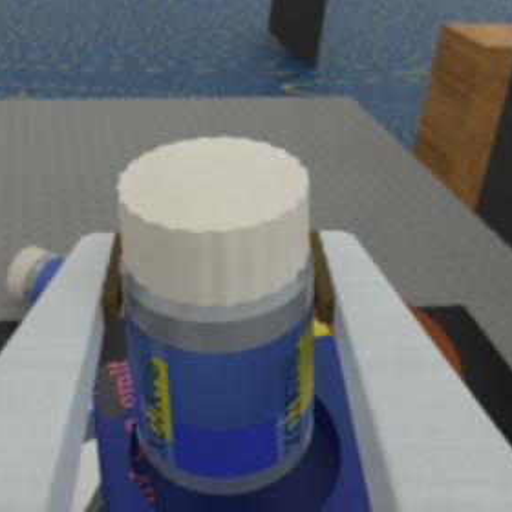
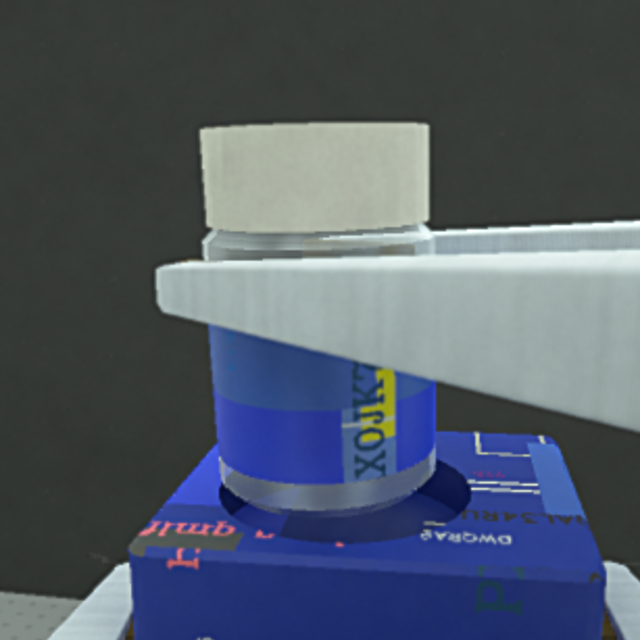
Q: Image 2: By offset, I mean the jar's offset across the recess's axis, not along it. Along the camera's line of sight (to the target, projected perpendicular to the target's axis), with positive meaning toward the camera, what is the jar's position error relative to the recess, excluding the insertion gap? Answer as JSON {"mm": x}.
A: {"mm": 1}
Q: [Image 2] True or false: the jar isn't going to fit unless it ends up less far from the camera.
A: False
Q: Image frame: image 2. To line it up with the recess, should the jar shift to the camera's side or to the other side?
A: the other side
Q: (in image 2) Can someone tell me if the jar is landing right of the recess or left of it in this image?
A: It's landing left of it.
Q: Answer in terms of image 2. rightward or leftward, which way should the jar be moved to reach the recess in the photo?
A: rightward
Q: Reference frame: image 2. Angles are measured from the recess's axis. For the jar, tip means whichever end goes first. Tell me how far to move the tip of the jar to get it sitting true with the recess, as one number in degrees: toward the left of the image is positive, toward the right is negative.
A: 2°
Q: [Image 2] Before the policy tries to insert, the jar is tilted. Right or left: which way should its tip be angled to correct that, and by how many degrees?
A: Left, 2 degrees
